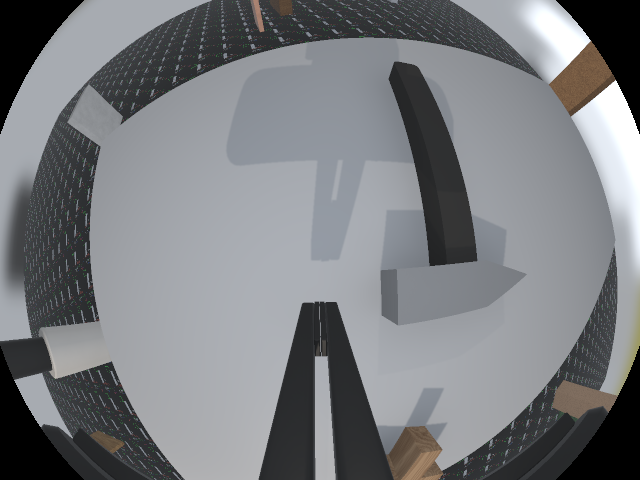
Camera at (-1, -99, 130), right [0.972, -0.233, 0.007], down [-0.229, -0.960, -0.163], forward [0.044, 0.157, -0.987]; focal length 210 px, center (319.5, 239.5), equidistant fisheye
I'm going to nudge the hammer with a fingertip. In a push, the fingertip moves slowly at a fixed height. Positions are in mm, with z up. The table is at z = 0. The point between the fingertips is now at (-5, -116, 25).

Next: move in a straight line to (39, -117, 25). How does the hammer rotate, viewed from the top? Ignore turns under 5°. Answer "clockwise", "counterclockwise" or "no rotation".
no rotation
